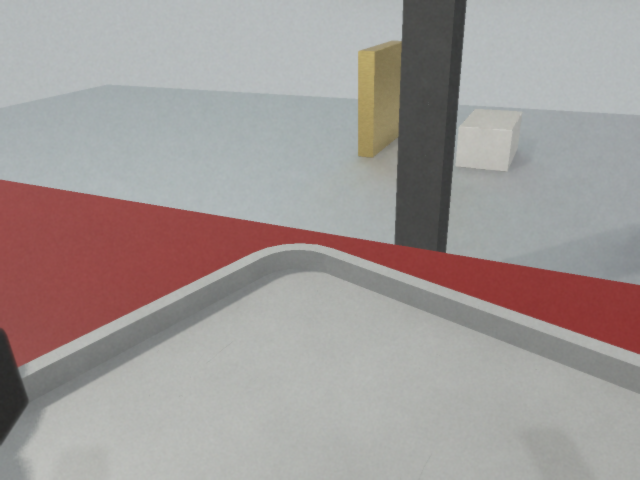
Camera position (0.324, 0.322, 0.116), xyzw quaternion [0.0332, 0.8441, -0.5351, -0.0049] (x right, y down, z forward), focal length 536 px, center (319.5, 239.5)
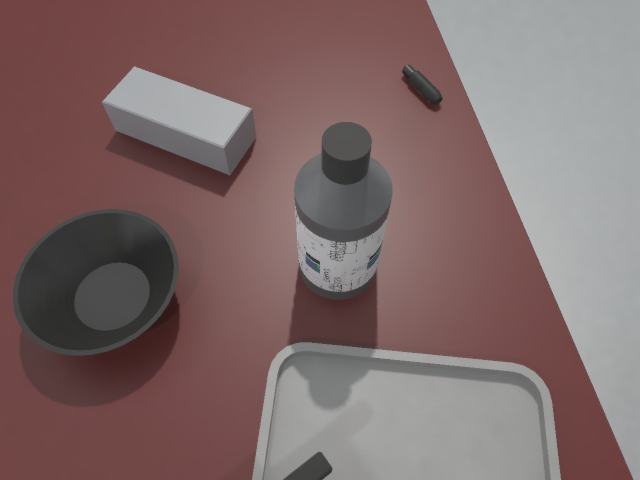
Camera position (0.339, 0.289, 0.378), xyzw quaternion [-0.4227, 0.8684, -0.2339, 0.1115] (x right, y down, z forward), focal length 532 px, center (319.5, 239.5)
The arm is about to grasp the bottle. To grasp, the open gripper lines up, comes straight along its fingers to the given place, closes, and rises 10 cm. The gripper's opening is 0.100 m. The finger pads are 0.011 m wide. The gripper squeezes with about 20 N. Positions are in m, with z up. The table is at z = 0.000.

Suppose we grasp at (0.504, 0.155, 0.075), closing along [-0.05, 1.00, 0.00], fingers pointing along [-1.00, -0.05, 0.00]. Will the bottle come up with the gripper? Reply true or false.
false
